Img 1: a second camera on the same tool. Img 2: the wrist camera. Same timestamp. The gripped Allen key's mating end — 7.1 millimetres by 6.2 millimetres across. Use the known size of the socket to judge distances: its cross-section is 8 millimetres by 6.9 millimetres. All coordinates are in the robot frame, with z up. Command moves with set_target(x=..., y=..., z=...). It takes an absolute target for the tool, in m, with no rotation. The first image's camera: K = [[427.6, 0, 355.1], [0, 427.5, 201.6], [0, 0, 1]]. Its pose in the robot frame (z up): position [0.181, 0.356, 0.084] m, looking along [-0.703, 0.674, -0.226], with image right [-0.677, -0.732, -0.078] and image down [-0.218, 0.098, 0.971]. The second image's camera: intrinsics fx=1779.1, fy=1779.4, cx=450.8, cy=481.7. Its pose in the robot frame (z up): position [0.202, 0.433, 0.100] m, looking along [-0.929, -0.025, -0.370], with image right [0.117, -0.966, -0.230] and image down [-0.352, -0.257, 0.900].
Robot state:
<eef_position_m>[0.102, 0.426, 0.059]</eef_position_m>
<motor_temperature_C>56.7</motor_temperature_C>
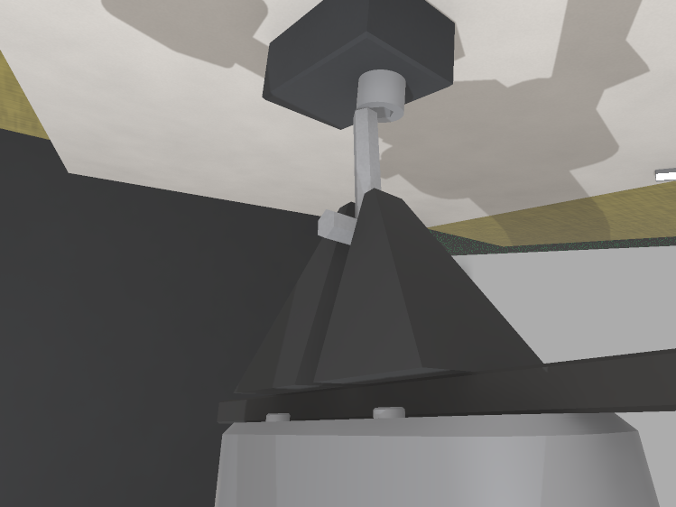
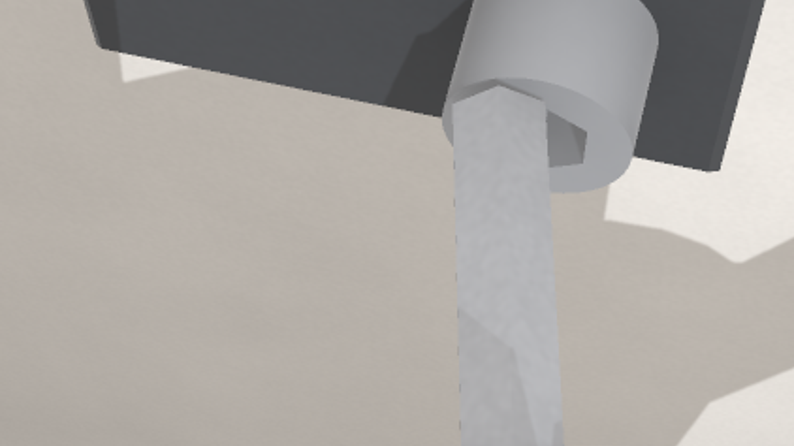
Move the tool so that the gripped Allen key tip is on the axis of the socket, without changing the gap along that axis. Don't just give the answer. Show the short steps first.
Now at [0.102, 0.426, 0.059]
Move by [-0.003, -0.003, 0.000]
x: 0.102 - 0.003 = 0.099
y: 0.426 - 0.003 = 0.423
z: 0.059 + 0.000 = 0.059
Answer: set_target(x=0.099, y=0.423, z=0.059)
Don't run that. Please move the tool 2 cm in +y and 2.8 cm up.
set_target(x=0.102, y=0.446, z=0.087)
